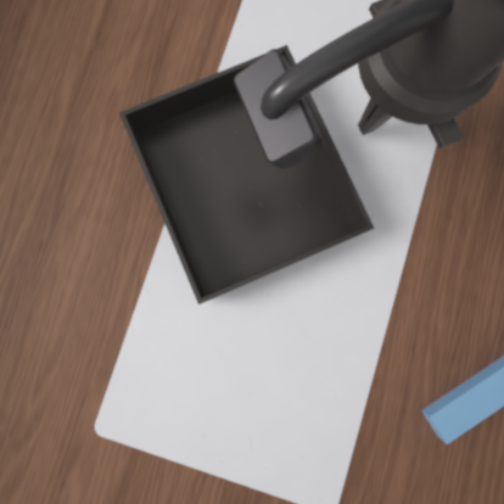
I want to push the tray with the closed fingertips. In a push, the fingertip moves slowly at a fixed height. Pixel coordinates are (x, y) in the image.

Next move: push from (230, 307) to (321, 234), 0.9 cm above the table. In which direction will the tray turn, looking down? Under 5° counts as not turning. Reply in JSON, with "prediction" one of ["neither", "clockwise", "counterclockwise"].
{"prediction": "counterclockwise"}
